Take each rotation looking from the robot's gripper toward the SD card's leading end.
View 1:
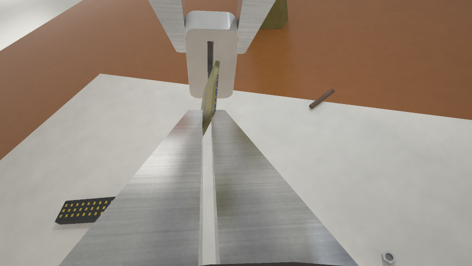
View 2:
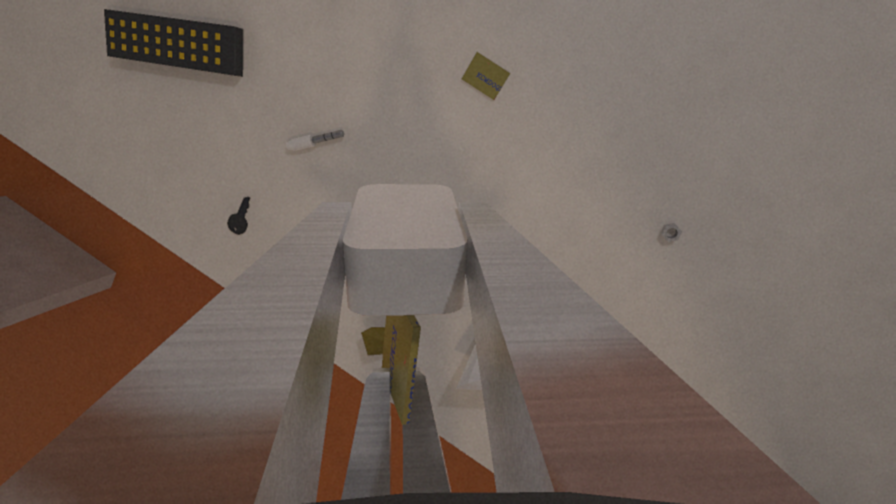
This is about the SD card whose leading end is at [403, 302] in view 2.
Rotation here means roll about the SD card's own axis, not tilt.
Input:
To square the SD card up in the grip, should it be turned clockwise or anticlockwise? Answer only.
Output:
Anticlockwise

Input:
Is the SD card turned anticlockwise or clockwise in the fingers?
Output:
Clockwise
